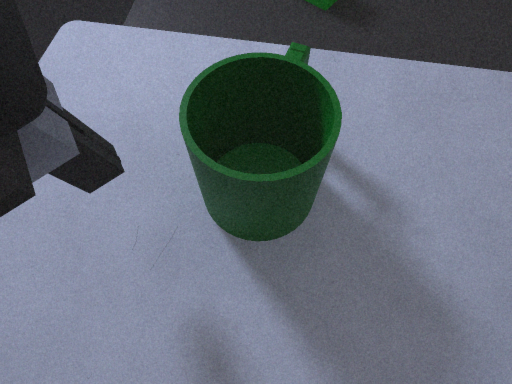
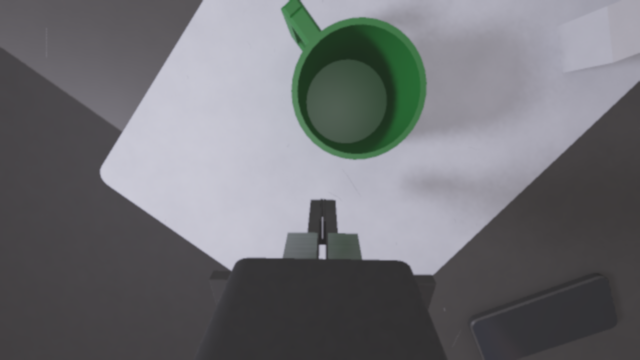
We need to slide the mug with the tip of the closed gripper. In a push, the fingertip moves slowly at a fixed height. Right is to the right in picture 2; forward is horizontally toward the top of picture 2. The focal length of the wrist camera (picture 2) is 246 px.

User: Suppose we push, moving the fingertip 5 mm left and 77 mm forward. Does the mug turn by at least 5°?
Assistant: Yes.
